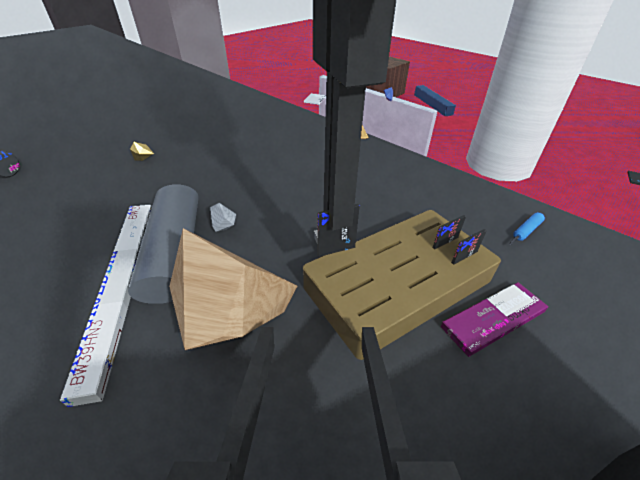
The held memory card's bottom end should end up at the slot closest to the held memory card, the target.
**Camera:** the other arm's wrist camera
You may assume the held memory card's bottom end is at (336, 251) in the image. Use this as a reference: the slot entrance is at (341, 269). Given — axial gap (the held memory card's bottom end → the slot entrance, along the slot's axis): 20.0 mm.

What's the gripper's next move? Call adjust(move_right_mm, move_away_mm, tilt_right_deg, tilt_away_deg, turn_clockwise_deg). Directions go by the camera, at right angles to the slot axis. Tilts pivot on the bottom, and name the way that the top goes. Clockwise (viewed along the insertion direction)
adjust(3.9, 4.3, 0, -1, -12)
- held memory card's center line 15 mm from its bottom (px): (337, 232)
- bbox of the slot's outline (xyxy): [324, 260, 357, 278]
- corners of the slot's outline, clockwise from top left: (324, 275), (355, 260), (357, 263), (326, 278)
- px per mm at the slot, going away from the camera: 1.1
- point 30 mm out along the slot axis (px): (344, 234)
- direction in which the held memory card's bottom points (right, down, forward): [-0.01, 0.75, 0.67]
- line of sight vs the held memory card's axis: 46.5°
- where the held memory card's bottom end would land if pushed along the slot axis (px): (335, 273)
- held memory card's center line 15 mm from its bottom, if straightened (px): (337, 232)
